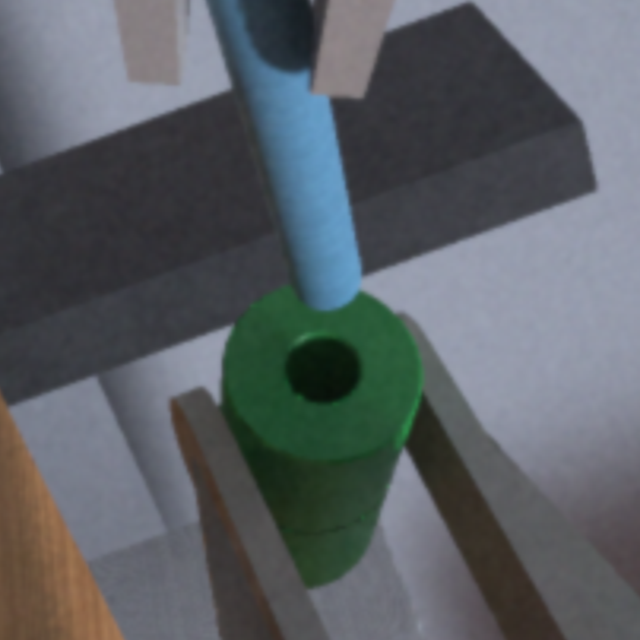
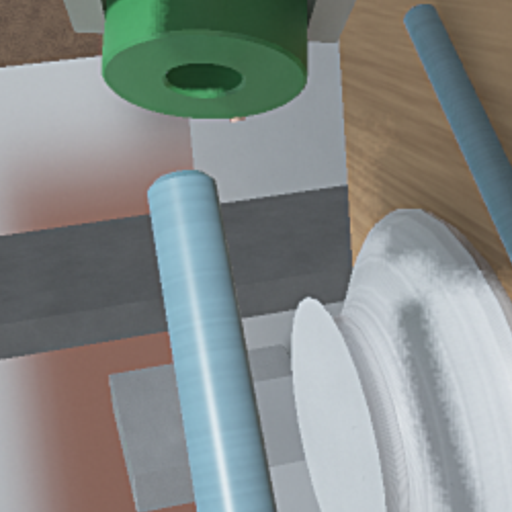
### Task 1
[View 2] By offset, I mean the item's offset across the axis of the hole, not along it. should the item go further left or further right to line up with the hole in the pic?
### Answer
further right
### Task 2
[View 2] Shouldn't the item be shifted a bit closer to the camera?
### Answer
Yes
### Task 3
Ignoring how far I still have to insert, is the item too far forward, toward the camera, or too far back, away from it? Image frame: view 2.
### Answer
It's too far back.
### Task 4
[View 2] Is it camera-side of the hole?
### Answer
No.
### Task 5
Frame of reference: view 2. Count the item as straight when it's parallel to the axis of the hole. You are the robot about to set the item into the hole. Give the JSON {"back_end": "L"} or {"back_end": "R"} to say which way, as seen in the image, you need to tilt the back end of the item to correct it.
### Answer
{"back_end": "L"}
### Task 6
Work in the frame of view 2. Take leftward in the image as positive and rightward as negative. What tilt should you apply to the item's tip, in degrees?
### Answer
-12°
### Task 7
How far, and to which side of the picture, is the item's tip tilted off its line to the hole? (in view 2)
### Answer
12° to the left
